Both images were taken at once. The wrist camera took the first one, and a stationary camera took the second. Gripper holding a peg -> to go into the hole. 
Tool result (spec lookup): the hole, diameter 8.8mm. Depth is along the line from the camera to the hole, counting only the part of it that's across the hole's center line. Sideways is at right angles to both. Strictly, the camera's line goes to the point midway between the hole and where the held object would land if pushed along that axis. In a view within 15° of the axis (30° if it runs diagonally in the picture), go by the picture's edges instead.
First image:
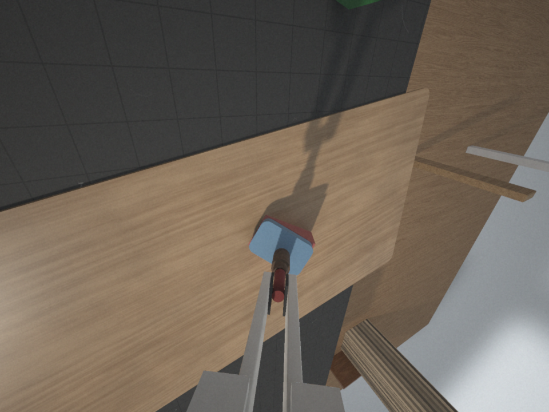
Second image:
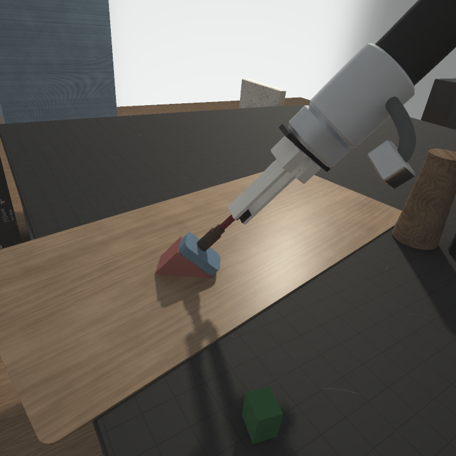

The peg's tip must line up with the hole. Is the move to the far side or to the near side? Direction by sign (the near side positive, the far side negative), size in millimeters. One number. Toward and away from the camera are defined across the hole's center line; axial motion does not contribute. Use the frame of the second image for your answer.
0.0
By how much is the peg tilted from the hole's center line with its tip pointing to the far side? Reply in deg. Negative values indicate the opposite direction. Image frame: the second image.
0
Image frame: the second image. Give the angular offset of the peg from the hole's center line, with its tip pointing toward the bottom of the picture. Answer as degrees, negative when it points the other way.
0
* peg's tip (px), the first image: (280, 273)
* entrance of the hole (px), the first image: (280, 273)
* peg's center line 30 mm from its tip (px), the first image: (278, 292)
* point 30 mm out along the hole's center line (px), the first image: (278, 292)
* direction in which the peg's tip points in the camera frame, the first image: [0.06, -0.15, 0.99]
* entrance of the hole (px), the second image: (221, 227)
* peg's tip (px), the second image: (221, 227)
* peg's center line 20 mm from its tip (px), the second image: (232, 217)
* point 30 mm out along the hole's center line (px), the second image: (237, 213)
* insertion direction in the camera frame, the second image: [-0.68, 0.62, 0.38]
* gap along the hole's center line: 0.2 mm
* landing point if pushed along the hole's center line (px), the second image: (221, 227)
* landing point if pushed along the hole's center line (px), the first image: (280, 273)
